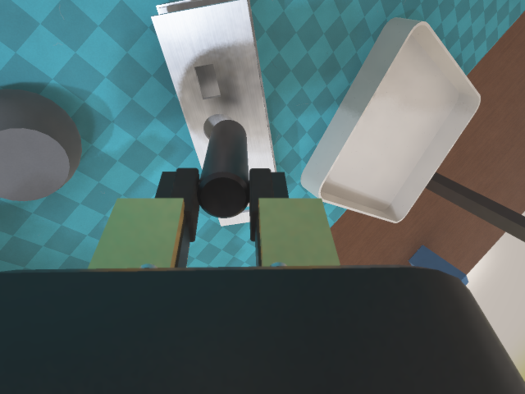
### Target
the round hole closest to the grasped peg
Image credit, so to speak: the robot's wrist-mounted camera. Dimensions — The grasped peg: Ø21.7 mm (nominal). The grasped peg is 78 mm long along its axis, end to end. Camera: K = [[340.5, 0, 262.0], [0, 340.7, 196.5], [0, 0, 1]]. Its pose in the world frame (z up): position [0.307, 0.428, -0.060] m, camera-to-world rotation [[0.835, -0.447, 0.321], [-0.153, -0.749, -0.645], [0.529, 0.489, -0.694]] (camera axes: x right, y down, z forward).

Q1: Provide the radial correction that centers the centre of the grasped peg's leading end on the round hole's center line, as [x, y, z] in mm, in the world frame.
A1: [-5.9, -3.4, -3.3]

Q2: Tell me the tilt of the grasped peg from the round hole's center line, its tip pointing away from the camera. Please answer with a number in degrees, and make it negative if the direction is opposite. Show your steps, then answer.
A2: If it were straight, the grasped peg would be seen about 30° from end-on
It's seen about 18° from end-on
Its tail end leans 30 - 18 = 12° nearer to the camera, so its tip points further from the camera
So: 12

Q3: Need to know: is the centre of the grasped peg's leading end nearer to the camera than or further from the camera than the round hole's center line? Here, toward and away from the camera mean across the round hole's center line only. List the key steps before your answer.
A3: Tip at [228, 136], round hole at [220, 129]
Gap along the axis ≈ 17.0 mm
Pushed straight in, it lands at [229, 123]
Its miss has a component of 7.1 px nearer to the camera
Scale that way ≈ 1.38 px/mm
Offset = 7.1 / 1.38 = 5.1 mm
So: Nearer

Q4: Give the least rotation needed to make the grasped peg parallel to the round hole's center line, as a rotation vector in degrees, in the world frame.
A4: [10, -2, 6]

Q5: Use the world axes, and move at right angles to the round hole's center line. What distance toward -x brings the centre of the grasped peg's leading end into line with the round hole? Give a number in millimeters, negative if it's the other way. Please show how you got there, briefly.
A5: Move to the right ≈ -5.6 mm, along [0.84, -0.28, 0.47]
Move further from the camera ≈ 5.1 mm, along [-0.25, -0.96, -0.14]
x: -5.6 × 0.84 + 5.1 × -0.25 = -6.0 mm
So: 6.0

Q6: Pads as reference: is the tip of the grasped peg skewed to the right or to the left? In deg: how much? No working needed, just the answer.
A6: 0°

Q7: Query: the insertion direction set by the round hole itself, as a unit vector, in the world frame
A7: [0.49, 0.00, -0.87]
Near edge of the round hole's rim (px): [221, 114]
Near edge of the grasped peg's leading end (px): [229, 121]
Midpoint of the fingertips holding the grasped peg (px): [224, 182]
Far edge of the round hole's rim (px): [219, 143]
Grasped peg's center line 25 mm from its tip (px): [227, 151]
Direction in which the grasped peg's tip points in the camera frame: [-0.06, -0.47, 0.88]
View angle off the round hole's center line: 29°
